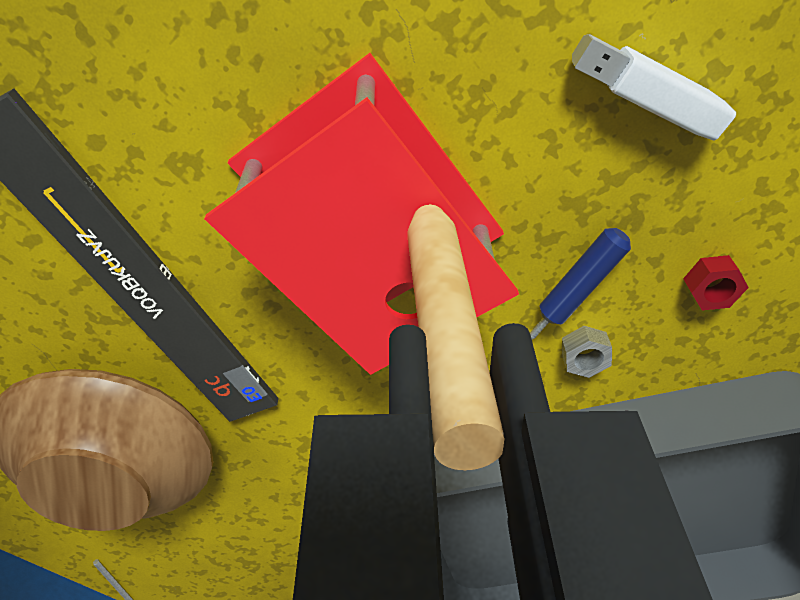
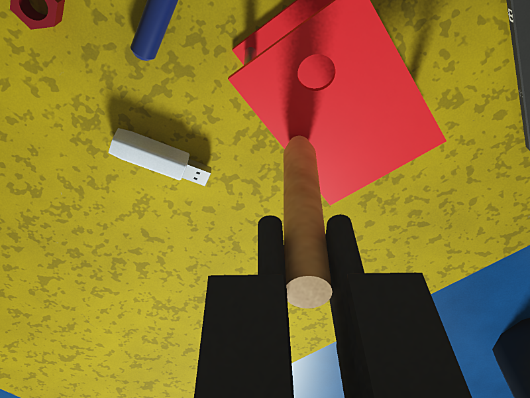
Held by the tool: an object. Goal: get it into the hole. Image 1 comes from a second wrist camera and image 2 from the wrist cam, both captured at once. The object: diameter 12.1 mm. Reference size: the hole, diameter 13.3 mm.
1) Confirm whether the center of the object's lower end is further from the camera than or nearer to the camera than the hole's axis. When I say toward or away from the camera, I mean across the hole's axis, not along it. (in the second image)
further

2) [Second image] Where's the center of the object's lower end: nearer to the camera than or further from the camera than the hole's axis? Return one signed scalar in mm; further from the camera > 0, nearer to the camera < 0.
+26.0

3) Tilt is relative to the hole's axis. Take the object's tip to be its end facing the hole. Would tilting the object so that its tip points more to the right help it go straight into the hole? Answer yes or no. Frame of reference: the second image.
no

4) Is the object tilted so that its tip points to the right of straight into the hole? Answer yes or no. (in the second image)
yes

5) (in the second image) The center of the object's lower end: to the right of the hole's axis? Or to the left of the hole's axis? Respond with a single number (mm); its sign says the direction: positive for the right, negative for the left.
-11.6

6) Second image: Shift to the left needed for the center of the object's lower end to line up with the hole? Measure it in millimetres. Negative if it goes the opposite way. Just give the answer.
-11.6
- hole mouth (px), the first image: (408, 301)
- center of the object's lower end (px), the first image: (429, 218)
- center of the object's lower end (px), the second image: (298, 144)
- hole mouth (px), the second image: (316, 73)
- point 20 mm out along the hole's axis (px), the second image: (323, 96)
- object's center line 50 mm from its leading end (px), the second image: (304, 229)
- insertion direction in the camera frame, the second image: [-0.01, -0.60, 0.80]
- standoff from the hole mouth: 1.3 mm
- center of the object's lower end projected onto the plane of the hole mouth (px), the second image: (298, 143)
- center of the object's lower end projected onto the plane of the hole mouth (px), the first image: (428, 215)

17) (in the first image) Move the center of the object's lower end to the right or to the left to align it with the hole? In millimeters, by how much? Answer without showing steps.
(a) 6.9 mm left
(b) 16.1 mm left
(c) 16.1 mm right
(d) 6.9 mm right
a

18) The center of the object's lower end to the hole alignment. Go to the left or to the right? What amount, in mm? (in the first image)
left, 6.9 mm
